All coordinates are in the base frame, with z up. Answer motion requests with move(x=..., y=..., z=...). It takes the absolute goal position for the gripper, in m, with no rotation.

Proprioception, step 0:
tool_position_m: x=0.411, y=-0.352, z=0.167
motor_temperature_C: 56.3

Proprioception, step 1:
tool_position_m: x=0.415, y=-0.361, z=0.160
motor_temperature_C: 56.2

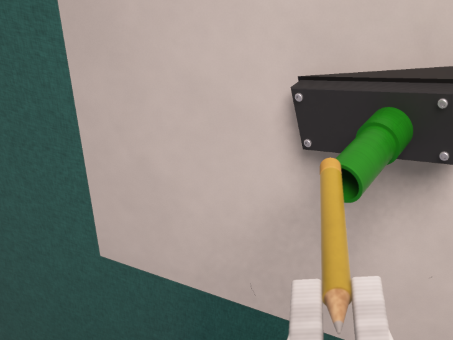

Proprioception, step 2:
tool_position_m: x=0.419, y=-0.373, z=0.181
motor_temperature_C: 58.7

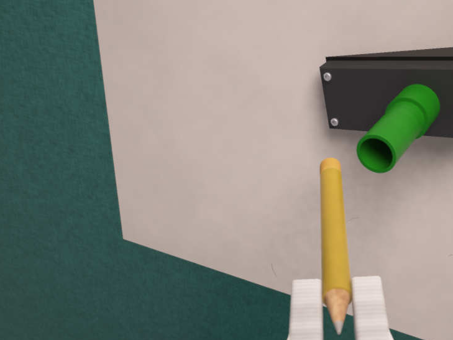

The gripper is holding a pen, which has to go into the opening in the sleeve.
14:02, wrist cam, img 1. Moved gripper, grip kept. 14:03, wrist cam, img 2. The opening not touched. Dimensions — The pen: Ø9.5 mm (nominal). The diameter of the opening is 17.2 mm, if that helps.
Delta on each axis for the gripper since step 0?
x=0.008, y=-0.021, z=0.014

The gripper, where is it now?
x=0.419, y=-0.373, z=0.181
